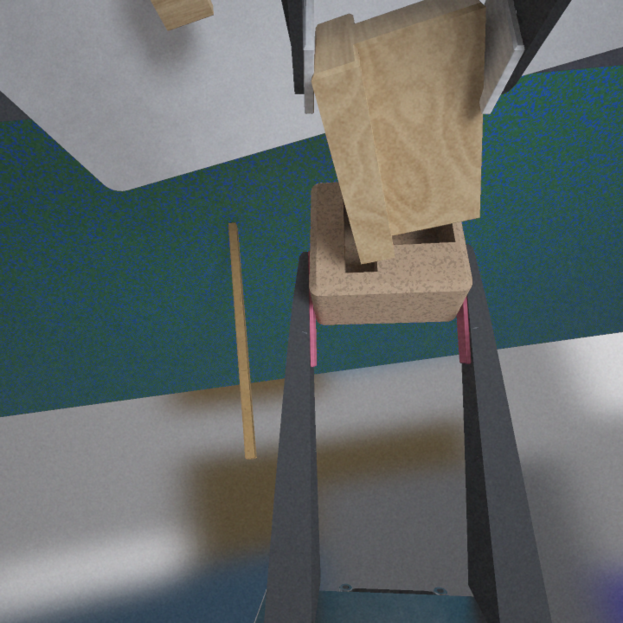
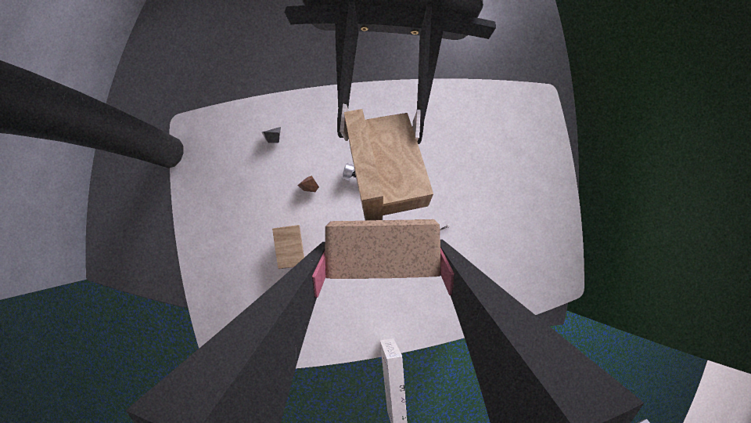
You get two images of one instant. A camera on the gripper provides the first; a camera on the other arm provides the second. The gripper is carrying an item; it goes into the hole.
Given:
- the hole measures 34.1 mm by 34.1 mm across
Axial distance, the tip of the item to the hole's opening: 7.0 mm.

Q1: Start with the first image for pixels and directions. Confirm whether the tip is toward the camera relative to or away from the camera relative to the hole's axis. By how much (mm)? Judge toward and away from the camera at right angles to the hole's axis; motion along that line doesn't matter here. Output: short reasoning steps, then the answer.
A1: The first image: tip at [414, 216], hole at [397, 225]
The second image: tip at [398, 208], hole at [390, 223]
Let g be the gap along the axis, d the offset away from the first image's camera, and s the offset to the right in the first image
s ≈ 4.7 mm
In the first image it looks 3.0 mm out along the axis: 0.62 g + 0.78 d - 0.02 s = 3.0
In the second image it looks 7.2 mm out along the axis: 1.0 g - 0.06 d + 0.01 s = 7.2
Solving: g = 7.1 mm, d = -1.6 mm
So: toward, 1.6 mm
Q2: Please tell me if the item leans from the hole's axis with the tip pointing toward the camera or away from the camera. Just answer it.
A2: toward
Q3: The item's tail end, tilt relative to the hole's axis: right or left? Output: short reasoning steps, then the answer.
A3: Tip at [414, 216]
50 mm back along its center line: [391, 25]
If it were straight, that would be at [448, 42]
The difference has a component of 62.0 px left
At about 5.16 px/mm, that's 62.0 / 5.16 = 12.0 mm
Its tail end leans asin(12.0 / 50) = 14° that way, so its tip points right
So: left
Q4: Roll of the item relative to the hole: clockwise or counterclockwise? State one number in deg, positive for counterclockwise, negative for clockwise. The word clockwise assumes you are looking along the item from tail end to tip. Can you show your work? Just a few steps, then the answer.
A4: Across its tip, its midline runs from [361, 228] to [470, 204]
Matched to the hole, that would run from [361, 227] to [470, 205]
So it's rolled about 2° counterclockwise
So: 2
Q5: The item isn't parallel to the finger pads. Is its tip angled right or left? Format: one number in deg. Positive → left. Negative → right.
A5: -17
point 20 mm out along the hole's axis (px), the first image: [403, 179]
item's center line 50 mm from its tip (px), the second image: [377, 125]
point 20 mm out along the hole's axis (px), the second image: [389, 183]
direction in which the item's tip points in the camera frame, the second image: [0.20, 0.92, -0.34]
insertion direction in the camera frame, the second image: [0.02, 0.99, -0.10]
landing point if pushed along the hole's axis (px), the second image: [398, 222]
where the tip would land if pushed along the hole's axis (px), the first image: [411, 231]
